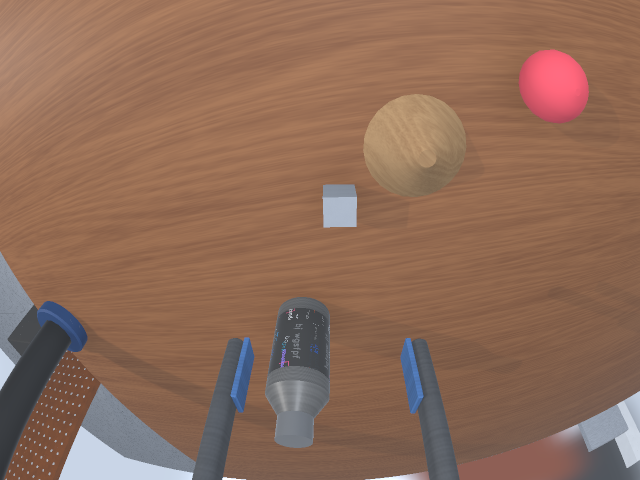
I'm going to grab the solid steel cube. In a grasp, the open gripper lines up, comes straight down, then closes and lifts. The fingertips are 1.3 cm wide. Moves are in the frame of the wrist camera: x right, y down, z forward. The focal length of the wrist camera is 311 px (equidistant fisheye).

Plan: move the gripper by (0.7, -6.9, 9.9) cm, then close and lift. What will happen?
It's held firmly, and lifts cleanly.

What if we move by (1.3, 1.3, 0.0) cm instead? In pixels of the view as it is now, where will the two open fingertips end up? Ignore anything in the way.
(284, 376) and (429, 373)

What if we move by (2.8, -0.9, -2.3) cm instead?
(317, 346) and (488, 337)

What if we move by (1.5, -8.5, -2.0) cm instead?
(279, 128) and (453, 133)

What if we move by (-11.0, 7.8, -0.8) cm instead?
(84, 448) and (174, 478)
